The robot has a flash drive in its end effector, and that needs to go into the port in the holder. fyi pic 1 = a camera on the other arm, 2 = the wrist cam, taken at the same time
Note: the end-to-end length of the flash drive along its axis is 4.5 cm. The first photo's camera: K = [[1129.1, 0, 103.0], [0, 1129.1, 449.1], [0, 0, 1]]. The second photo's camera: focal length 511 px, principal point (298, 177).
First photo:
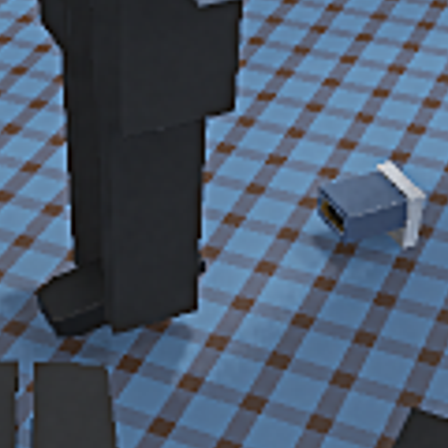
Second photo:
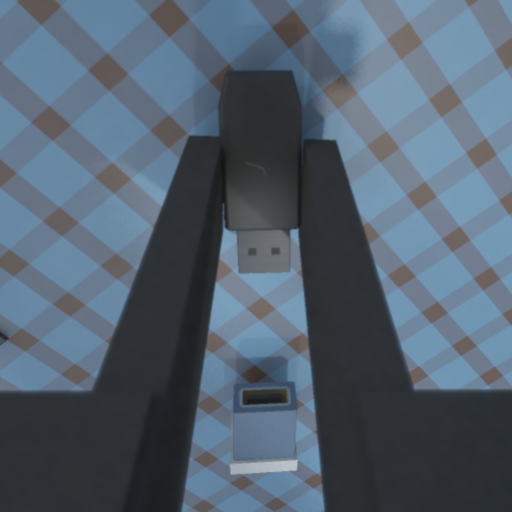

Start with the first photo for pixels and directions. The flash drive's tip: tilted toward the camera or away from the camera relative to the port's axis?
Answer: toward
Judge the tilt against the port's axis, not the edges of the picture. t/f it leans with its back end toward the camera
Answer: false
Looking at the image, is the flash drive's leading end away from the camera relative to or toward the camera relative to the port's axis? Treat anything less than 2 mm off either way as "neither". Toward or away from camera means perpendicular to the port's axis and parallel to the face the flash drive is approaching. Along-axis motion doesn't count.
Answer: neither
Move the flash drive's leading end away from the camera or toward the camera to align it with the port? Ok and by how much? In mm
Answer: 1.6 mm away
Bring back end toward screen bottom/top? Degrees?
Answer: Toward screen top, 6°
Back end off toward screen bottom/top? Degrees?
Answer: Toward screen bottom, 6°
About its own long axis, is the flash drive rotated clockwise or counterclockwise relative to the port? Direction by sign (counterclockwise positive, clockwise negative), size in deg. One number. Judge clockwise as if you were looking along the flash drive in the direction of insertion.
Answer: -3
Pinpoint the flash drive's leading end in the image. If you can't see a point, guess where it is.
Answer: (195, 253)
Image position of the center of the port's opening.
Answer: (332, 215)
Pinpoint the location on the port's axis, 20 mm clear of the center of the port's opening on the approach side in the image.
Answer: (270, 232)
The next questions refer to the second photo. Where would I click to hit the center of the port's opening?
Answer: (265, 396)
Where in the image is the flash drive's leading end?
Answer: (264, 268)
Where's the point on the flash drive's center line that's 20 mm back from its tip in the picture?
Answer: (262, 189)
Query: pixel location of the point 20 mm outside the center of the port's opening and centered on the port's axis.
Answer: (267, 341)
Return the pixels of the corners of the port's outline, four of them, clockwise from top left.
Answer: (242, 390), (286, 388), (288, 403), (242, 405)
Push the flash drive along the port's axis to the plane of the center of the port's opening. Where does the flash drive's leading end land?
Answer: (260, 399)
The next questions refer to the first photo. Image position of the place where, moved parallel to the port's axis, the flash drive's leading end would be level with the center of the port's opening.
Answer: (335, 214)
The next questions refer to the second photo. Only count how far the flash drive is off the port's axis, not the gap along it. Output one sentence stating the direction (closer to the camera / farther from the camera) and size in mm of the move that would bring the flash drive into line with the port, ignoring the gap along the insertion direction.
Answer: Move it 1.0 mm farther from the camera.
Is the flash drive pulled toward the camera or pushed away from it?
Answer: pulled
